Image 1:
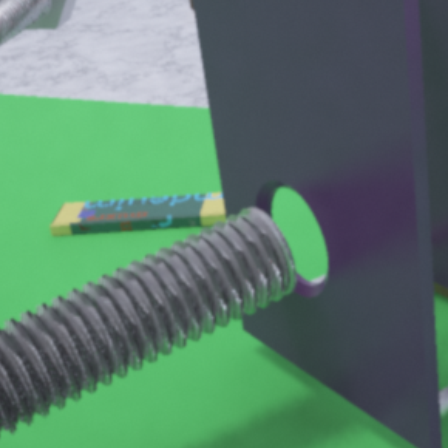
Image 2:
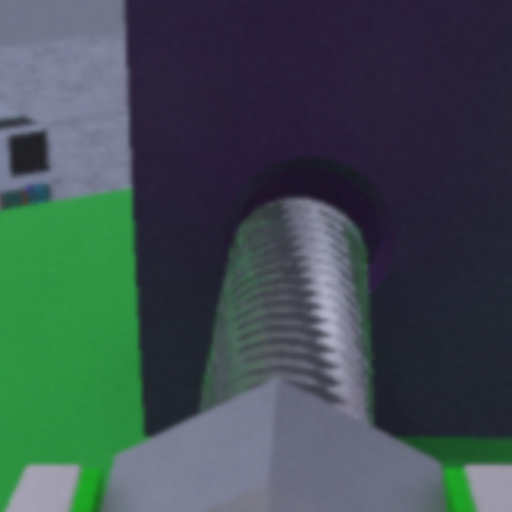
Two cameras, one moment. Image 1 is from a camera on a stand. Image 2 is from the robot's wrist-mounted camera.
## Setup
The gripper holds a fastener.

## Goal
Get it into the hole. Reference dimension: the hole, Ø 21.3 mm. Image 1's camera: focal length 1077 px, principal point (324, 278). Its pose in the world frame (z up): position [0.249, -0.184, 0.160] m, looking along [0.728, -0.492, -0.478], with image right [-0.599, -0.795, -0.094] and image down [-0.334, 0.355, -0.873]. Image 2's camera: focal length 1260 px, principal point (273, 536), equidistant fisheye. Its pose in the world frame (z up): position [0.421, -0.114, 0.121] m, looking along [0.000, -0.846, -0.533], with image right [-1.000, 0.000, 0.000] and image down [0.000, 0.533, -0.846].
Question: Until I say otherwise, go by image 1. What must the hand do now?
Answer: Swing the fastener's rear end 2.9° up in the image and 4.8° towards the camera, pivoting on its leading end. Shift the fastener 2.2 mm towards the camera. Then guide it straight in.
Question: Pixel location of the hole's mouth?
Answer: (290, 239)
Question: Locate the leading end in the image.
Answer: (271, 249)
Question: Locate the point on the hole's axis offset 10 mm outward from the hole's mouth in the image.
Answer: (249, 256)
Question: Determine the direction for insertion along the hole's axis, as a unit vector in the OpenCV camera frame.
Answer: [0.80, -0.36, 0.49]
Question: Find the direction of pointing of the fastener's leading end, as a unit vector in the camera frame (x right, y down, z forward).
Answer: [0.81, -0.41, 0.41]
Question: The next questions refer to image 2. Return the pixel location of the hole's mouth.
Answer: (309, 239)
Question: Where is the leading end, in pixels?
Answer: (297, 257)
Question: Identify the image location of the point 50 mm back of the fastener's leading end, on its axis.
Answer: (284, 445)
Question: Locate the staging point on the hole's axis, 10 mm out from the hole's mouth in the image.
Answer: (310, 262)
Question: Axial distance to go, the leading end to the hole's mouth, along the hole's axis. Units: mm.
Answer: 3.7 mm
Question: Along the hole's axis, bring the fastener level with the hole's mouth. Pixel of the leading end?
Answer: (297, 249)
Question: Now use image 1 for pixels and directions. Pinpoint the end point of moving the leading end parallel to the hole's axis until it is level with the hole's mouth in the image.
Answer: (286, 243)
